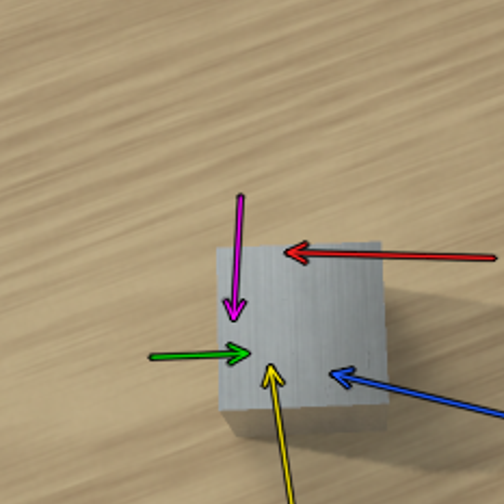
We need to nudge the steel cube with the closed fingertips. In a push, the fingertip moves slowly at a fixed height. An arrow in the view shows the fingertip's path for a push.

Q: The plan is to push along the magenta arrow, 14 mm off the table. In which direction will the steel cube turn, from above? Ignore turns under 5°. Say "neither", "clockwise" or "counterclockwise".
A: counterclockwise
